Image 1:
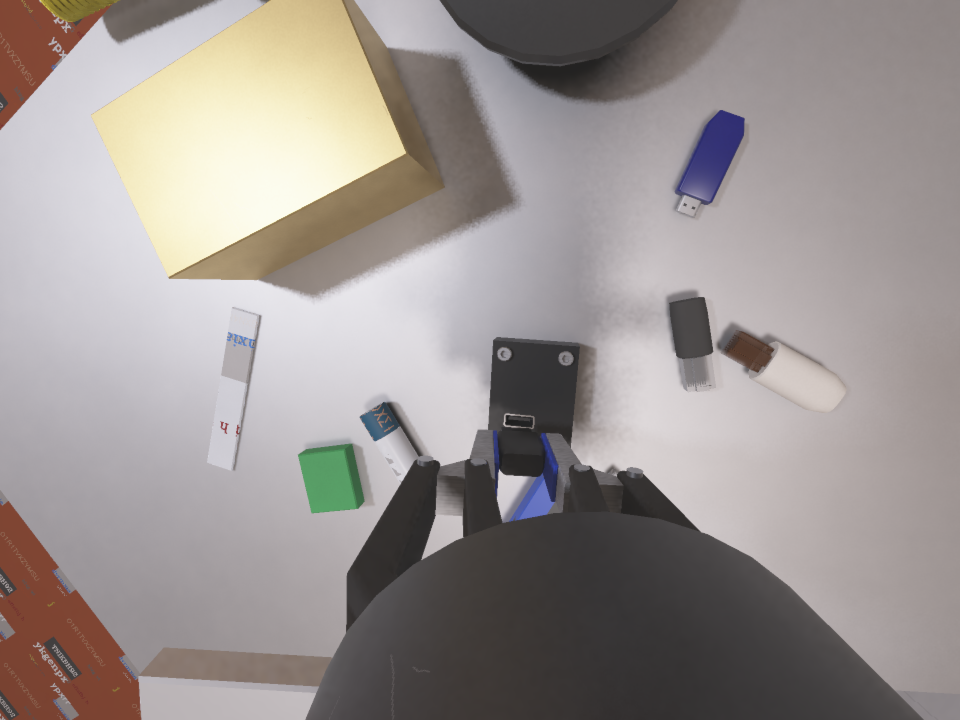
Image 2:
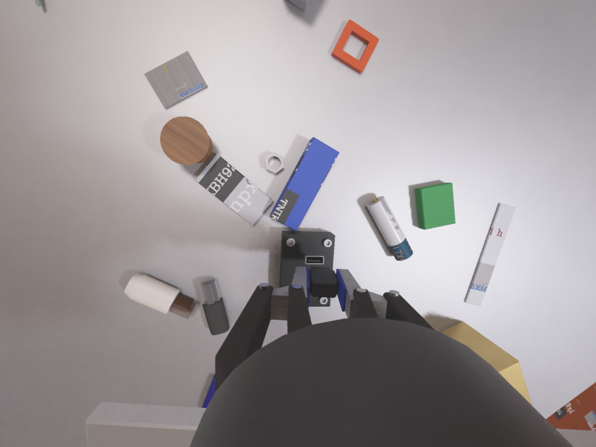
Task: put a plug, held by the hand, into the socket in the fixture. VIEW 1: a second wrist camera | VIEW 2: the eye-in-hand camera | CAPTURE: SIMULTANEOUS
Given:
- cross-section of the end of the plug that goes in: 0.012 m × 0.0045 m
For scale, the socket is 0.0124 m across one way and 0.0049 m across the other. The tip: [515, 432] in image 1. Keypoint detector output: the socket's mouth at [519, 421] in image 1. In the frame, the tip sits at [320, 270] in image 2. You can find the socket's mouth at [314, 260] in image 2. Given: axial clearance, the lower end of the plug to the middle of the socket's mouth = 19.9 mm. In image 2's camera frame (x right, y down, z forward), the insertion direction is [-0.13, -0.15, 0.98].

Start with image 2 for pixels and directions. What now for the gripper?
Tilt the plug's tail end 8° to the right, pivoting on its tip. Shift the plug 1.1 mm toward the top of the picture. Then slide it straight in.
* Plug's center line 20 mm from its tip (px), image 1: [519, 449]
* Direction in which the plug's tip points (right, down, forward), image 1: [0.01, -0.16, 0.99]
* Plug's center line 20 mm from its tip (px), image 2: [322, 280]
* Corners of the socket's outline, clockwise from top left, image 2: [306, 256], [323, 256], [322, 263], [306, 263]
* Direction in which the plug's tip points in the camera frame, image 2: [0.01, -0.16, 0.99]
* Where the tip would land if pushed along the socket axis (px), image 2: [314, 261]
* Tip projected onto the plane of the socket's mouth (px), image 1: [519, 418]
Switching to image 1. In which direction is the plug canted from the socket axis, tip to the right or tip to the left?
Left
